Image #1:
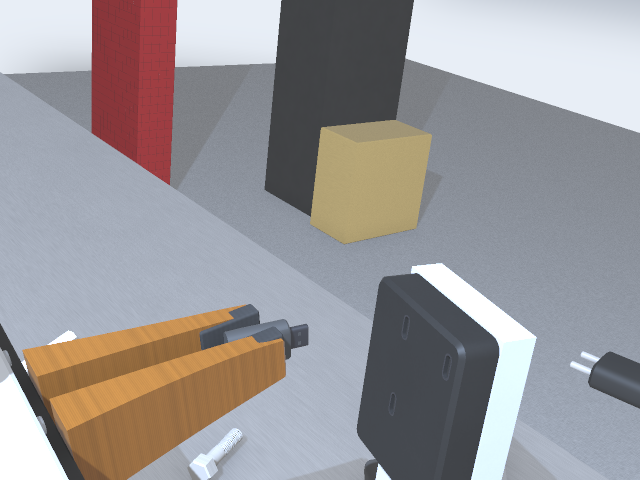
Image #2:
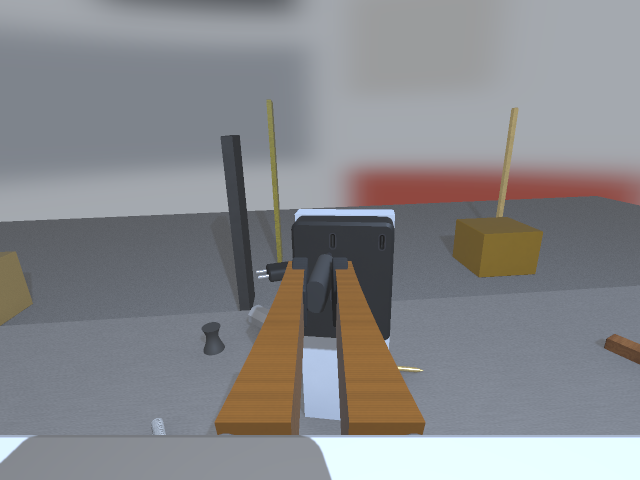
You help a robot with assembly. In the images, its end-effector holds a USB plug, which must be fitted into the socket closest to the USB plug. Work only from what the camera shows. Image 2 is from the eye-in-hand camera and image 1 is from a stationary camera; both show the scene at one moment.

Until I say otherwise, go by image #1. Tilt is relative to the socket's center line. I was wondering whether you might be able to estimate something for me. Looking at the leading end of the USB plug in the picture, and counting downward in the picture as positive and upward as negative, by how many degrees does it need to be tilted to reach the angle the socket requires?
+4.4°
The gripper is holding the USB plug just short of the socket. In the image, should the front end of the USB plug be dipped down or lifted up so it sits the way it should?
down
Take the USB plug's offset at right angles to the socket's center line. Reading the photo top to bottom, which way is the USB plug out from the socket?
Toward the top
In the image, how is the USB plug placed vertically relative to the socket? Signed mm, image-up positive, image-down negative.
+2.3 mm
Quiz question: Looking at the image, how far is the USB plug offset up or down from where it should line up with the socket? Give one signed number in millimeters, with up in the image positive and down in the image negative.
+2.3 mm
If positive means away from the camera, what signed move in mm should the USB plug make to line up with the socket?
+5.4 mm
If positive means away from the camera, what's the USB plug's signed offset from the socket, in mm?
-5.4 mm
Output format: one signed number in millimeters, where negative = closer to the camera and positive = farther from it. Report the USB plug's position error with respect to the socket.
-5.4
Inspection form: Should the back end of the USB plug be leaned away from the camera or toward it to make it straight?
The back end should be leaned 7.4° toward the camera.
